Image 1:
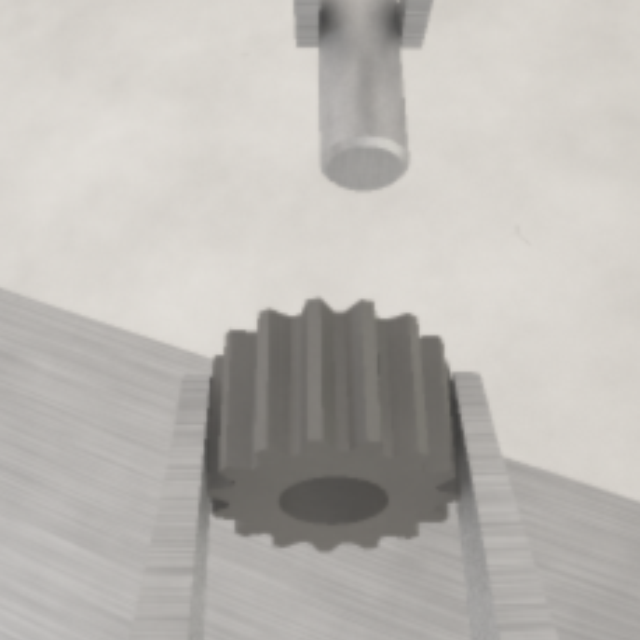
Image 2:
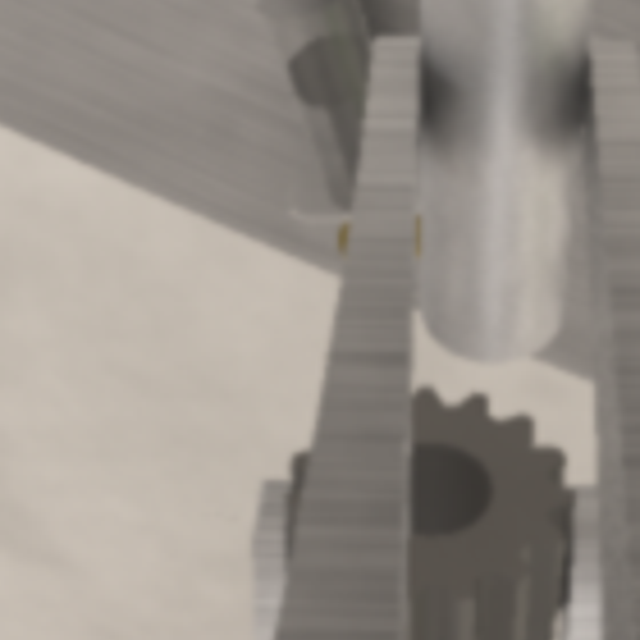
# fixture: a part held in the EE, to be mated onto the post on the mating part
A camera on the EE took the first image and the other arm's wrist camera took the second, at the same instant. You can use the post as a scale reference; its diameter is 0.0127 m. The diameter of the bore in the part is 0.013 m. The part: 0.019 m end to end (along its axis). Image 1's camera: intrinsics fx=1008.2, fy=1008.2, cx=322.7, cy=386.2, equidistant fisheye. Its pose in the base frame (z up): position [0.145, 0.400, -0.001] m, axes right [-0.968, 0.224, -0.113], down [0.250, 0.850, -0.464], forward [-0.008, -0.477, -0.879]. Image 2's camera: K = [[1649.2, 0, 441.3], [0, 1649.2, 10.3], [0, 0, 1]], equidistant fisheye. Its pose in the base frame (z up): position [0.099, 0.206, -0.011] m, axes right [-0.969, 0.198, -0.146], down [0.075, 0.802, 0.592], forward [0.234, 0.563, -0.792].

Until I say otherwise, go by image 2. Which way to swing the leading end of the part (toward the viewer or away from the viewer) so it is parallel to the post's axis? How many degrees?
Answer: 8° toward

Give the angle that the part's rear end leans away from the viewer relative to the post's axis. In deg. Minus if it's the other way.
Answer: -8

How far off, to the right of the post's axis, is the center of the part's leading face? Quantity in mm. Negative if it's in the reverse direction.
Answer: -5.3

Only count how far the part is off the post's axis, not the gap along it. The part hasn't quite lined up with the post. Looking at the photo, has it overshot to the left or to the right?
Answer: It has overshot to the left.

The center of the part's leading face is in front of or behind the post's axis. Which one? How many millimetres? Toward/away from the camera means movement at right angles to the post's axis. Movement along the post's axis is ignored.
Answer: 1.2 mm behind

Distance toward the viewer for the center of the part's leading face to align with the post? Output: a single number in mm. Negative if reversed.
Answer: 1.2
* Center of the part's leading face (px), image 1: (330, 369)
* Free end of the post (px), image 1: (364, 169)
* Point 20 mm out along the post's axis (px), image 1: (370, 292)
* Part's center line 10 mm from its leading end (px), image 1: (332, 438)
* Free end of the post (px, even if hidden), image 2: (491, 313)
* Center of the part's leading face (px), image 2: (430, 488)
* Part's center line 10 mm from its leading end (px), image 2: (429, 548)
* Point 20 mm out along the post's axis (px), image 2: (484, 442)
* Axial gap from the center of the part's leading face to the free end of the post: 30.5 mm
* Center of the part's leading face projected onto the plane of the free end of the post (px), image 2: (431, 301)
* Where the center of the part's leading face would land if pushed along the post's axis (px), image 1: (327, 174)
